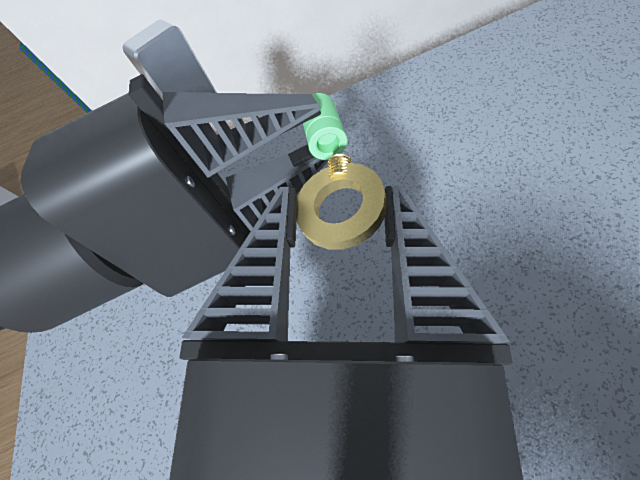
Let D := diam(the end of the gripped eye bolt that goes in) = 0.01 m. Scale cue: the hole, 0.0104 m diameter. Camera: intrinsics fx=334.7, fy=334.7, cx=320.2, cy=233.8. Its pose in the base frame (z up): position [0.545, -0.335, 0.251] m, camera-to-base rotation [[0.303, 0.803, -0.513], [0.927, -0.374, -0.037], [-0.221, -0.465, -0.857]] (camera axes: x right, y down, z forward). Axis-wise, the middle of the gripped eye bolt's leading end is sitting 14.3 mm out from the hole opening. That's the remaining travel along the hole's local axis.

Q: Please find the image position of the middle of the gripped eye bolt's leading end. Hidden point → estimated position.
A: [339, 161]

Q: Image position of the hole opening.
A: [328, 144]

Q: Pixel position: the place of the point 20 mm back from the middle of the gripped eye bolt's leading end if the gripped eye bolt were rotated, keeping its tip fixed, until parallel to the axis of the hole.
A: [350, 194]

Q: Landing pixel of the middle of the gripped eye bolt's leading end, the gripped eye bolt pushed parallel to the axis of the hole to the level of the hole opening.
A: [332, 140]

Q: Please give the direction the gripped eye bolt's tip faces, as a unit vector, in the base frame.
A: [-0.94, 0.33, 0.00]

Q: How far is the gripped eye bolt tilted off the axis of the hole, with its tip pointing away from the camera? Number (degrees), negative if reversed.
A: -6.4

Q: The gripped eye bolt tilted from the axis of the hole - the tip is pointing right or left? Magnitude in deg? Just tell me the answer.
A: 13.6° right

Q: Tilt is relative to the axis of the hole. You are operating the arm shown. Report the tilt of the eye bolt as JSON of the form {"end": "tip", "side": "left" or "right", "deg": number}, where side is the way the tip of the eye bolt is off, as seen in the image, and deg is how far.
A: {"end": "tip", "side": "right", "deg": 13.6}

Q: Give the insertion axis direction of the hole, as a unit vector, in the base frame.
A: [-0.99, 0.10, -0.12]

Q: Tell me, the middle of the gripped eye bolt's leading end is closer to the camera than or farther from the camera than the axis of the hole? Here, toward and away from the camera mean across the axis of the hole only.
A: closer

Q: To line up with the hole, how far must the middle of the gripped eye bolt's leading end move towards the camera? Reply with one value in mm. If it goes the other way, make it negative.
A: -1.4

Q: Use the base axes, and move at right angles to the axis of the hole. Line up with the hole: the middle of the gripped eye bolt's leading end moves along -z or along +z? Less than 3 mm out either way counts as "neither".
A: neither
